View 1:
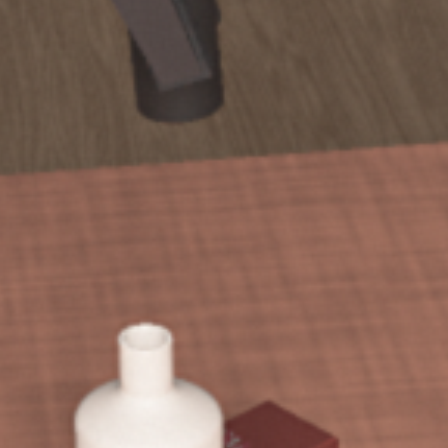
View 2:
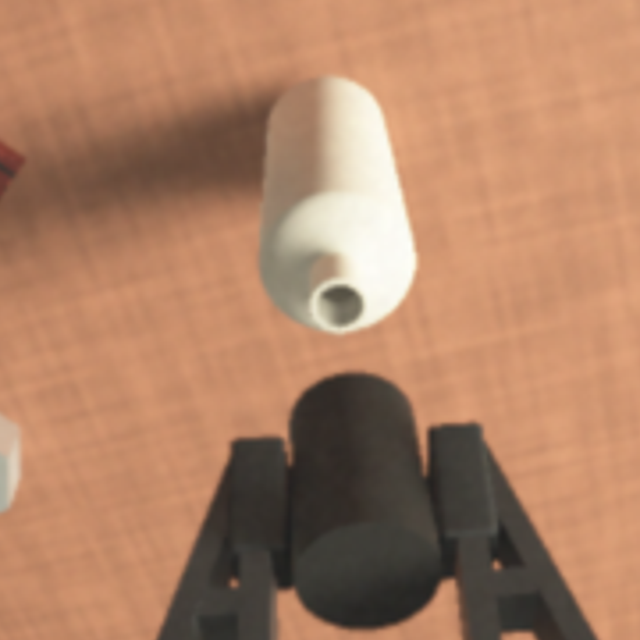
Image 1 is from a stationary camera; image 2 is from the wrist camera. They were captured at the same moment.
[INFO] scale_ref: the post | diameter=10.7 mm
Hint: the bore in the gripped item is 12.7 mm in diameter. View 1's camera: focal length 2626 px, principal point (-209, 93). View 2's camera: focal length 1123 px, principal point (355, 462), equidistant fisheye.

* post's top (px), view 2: (339, 306)
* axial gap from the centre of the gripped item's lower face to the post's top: 52.3 mm
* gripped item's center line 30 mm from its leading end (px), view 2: (368, 578)
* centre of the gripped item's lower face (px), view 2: (351, 423)
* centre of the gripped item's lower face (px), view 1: (180, 104)
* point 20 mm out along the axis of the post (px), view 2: (344, 361)
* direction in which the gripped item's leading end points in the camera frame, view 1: [0.15, 0.90, 0.42]
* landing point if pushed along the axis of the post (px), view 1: (187, 339)
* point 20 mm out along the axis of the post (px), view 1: (142, 250)
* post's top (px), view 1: (145, 337)
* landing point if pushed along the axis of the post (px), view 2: (338, 262)
